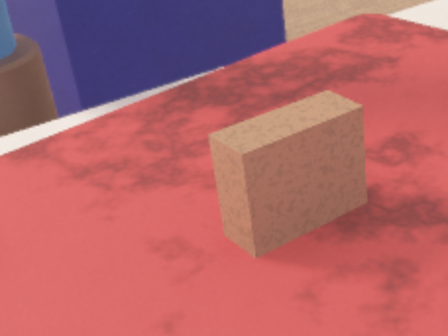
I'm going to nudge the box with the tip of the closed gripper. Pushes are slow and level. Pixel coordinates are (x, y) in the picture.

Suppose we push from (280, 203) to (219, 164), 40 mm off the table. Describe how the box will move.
It slides, and turns clockwise by about 40° (seen from above).
